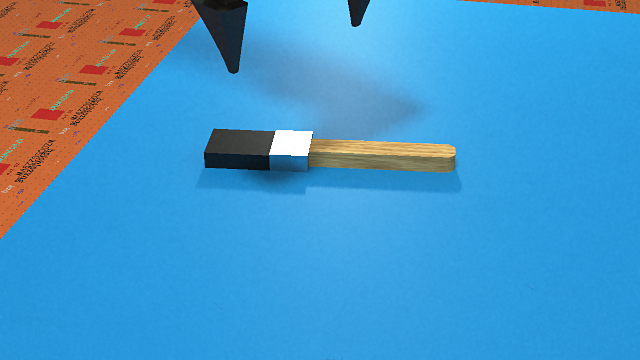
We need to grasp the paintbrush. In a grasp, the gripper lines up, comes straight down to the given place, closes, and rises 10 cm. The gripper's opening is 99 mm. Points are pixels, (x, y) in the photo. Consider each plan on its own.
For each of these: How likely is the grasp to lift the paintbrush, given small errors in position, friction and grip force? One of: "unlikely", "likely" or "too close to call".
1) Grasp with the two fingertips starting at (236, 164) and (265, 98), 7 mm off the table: likely
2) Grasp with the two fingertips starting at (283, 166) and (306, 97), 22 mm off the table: unlikely
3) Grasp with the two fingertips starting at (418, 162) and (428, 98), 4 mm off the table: unlikely
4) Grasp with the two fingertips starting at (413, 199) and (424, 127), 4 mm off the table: likely
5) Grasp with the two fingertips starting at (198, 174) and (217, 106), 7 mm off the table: unlikely
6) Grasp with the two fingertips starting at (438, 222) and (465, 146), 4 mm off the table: unlikely
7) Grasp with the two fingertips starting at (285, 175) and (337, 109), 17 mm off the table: unlikely
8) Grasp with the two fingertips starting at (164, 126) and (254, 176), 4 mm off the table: unlikely
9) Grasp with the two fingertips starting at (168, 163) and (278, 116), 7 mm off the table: unlikely
